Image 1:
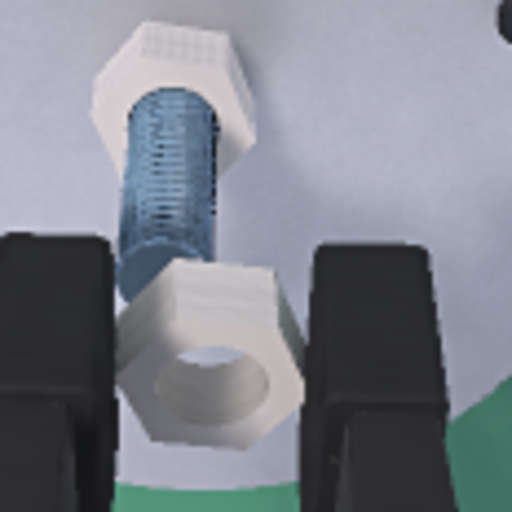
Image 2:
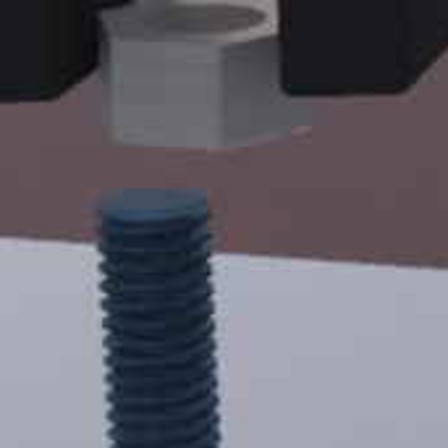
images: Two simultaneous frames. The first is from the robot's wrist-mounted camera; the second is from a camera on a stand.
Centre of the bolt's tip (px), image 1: x=163, y=282
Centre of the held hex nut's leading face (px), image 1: x=209, y=325
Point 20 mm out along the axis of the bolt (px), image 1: x=154, y=416
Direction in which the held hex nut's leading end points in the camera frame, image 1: [-0.04, -0.77, 0.64]
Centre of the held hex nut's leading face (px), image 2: x=203, y=122
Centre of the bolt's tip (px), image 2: x=152, y=198
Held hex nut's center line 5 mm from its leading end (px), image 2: x=203, y=61
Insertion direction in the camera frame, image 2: [0.09, 0.93, 0.36]
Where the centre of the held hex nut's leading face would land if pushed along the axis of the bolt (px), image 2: x=206, y=199
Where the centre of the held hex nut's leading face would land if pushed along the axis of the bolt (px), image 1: x=211, y=285

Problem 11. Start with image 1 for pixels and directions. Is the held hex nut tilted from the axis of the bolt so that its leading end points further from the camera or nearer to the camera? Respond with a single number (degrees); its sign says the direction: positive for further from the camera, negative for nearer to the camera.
-3

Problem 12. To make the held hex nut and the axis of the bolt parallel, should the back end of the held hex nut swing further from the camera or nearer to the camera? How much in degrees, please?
Nearer, 3 degrees
